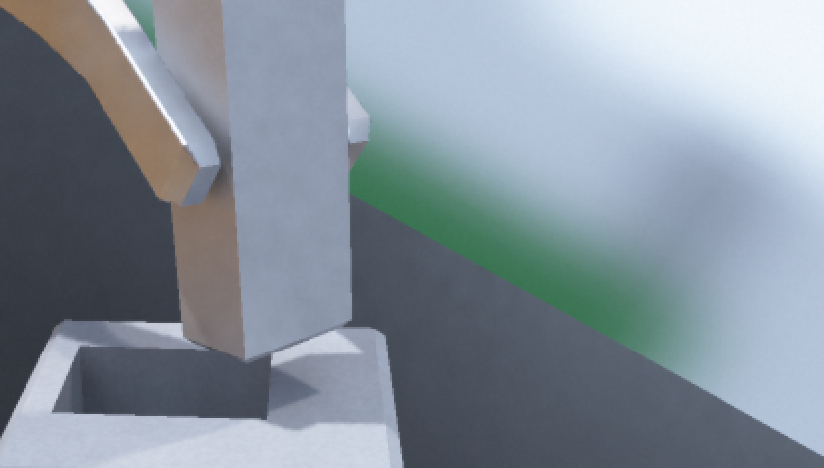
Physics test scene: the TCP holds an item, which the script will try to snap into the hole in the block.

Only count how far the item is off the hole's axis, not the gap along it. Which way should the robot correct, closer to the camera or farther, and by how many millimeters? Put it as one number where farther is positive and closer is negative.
+1.5 mm

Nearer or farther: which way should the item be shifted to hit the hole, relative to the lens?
Farther

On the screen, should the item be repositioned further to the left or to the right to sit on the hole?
It should be repositioned further to the left.

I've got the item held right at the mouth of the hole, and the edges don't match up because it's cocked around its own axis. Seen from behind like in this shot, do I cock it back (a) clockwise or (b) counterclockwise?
a

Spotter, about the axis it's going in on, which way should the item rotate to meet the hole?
Clockwise

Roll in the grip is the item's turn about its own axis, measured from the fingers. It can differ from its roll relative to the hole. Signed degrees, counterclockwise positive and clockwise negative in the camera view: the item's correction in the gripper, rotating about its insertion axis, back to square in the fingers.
-3°

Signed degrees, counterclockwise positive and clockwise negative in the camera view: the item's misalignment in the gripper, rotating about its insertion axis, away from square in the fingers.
3°

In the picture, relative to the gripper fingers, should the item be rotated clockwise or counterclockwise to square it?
It should be rotated clockwise.

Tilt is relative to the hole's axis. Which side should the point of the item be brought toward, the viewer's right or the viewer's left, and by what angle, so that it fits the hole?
The viewer's left, 4°

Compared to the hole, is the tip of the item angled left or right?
Right.

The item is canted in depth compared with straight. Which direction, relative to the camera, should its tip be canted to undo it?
Away from the camera

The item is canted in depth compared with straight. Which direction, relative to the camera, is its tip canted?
Toward the camera

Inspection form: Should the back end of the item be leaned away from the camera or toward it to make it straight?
The back end should be leaned 2° toward the camera.
